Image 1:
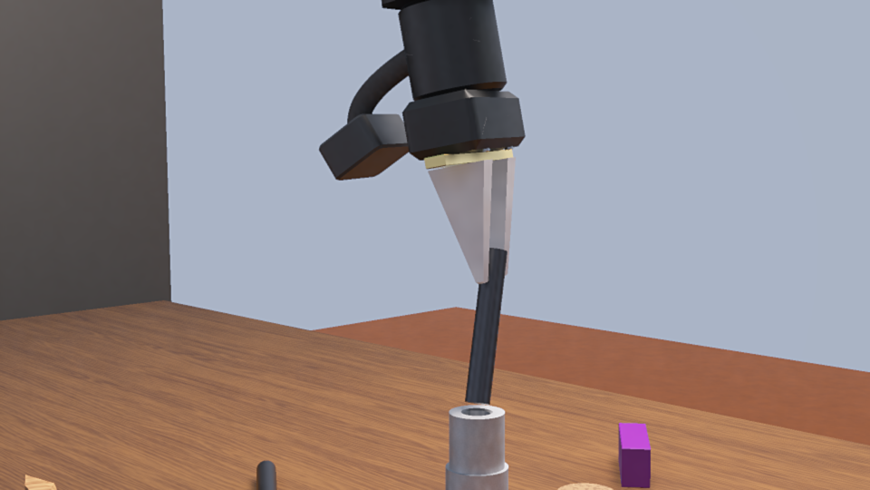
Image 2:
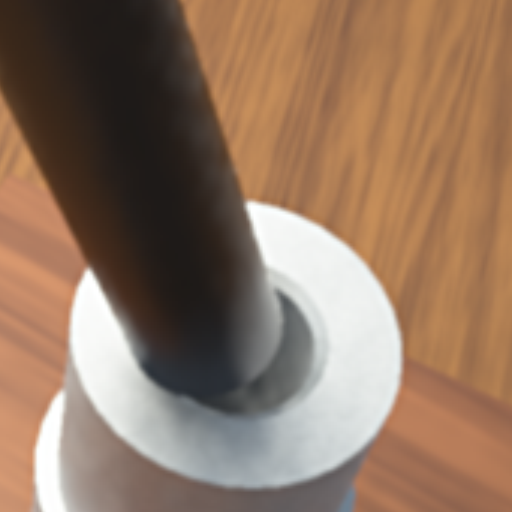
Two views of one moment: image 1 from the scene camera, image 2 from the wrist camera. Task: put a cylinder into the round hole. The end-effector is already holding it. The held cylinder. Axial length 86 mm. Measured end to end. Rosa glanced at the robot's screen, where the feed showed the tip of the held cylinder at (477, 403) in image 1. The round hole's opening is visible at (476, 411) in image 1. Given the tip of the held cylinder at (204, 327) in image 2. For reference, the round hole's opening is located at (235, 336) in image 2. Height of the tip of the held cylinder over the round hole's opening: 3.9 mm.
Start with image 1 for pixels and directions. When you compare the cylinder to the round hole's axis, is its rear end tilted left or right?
right
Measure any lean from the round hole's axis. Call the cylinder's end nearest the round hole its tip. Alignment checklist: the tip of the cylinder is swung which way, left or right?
left
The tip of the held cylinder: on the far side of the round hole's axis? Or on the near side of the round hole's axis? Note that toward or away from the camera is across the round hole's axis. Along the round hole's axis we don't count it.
far side
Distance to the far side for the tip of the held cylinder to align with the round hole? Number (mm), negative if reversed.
-3.7
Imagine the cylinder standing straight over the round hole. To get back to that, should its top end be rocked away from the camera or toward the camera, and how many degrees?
Toward the camera, 16.9 degrees.
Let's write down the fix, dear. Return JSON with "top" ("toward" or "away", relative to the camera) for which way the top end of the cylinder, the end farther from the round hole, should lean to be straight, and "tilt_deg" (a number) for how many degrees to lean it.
{"top": "toward", "tilt_deg": 16.9}
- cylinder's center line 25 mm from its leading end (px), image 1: (482, 358)
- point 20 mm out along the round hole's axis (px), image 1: (476, 376)
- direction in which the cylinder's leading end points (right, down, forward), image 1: [-0.12, 0.98, -0.18]
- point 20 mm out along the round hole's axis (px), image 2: (270, 219)
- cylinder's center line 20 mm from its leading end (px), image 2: (158, 215)
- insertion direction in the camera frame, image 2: [0.01, 0.55, 0.83]
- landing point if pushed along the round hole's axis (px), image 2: (199, 348)
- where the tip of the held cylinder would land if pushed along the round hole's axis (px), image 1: (477, 410)
